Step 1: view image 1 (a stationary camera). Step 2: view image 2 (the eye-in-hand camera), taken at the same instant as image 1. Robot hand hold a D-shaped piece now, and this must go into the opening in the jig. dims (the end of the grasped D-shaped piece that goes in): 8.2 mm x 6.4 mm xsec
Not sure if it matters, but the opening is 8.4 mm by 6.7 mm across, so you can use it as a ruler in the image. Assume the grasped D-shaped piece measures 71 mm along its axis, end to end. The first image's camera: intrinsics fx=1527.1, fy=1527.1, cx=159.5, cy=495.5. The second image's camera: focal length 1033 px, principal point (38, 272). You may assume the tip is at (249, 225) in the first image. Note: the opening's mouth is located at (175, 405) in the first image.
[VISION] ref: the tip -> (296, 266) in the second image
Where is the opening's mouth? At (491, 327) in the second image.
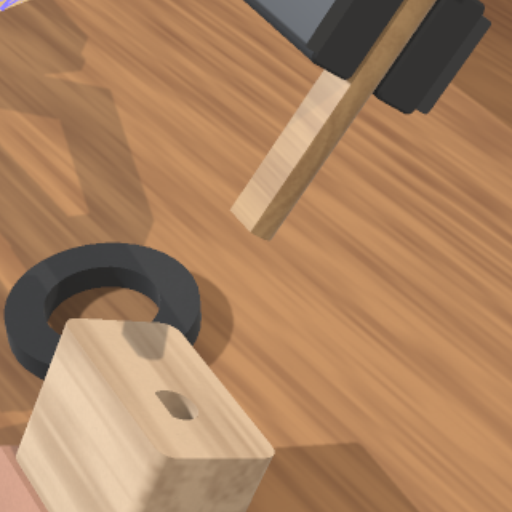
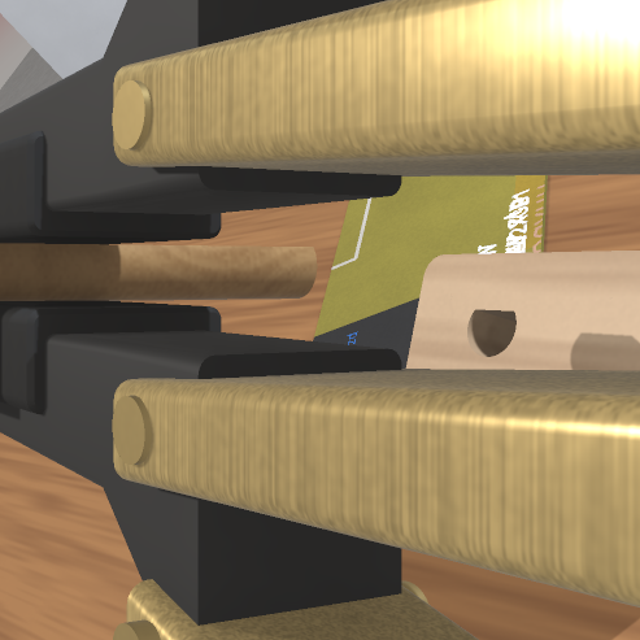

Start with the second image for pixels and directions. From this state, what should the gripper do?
Swing the D-shaped piece's rear end 14 degrees toward the top of the picture and 3 degrees further from the camera, pivoting on its tip. Move the D-shaped piece 1.0 mm further from the camera. Then guide it straight in.
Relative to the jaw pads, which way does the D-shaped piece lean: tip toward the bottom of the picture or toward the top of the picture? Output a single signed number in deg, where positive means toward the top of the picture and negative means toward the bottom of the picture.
0
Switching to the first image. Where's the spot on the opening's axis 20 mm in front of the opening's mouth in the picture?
(218, 306)
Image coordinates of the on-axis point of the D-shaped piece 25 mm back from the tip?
(341, 90)
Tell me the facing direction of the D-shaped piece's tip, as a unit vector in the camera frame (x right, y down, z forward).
[-0.54, 0.75, 0.38]
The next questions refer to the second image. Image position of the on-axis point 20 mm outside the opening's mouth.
(380, 293)
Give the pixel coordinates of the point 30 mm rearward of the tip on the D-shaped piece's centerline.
(80, 265)
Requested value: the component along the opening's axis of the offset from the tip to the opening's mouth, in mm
34.8 mm
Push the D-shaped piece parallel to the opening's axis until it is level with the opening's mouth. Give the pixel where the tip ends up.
(496, 327)
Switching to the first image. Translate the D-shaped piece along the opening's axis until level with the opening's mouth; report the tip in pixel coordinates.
(172, 401)
